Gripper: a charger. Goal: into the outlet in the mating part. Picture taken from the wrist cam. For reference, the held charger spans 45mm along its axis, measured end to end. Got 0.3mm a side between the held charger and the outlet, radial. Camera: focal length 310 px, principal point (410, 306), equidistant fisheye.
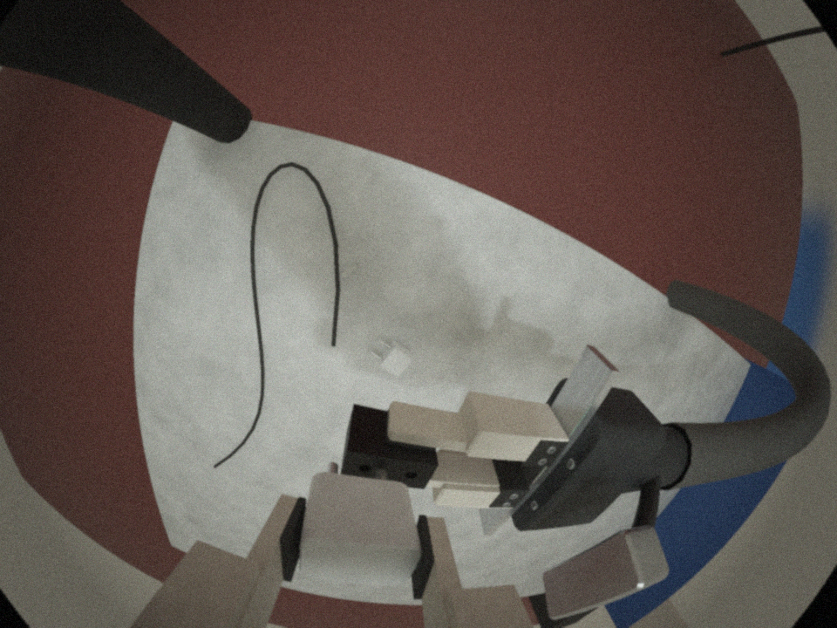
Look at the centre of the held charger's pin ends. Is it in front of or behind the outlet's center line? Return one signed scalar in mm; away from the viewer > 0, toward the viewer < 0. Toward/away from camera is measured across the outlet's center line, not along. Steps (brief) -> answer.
Tip at (357, 469), outlet at (388, 473)
Gap along the axis ≈ 2.1 mm
Pushed straight in, it lands at (357, 465)
Its miss has a component of 5.9 px toward the viewer
Scale that way ≈ 1.47 px/mm
Offset = 5.9 / 1.47 = 4.0 mm
Answer: -4.0
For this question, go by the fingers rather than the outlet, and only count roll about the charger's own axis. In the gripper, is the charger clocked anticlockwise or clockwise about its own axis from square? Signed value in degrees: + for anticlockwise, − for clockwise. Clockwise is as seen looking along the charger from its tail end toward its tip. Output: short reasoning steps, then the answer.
Across its tip, its midline runs from (327, 464) to (386, 473)
Square in the fingers, that would run from (327, 466) to (386, 471)
So it's rolled about 5° clockwise
Answer: -5
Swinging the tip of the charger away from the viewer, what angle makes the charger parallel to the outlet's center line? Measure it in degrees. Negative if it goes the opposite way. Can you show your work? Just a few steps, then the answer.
If it were straight, the charger would be seen about 53° from end-on
It's seen about 41° from end-on
Its tail end leans 53 - 41 = 12° toward the viewer, so its tip points away from the viewer
Answer: -12
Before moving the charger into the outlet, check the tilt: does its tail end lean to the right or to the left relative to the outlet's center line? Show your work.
Tip at (357, 469)
30 mm back along its center line: (357, 527)
If it were straight, that would be at (351, 536)
The difference has a component of 6.4 px to the right
At about 3.13 px/mm, that's 6.4 / 3.13 = 2.0 mm
Its tail end leans asin(2.0 / 30) = 4° that way, so its tip points to the left
Answer: Right
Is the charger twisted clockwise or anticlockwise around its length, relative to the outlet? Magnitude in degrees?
2° anticlockwise
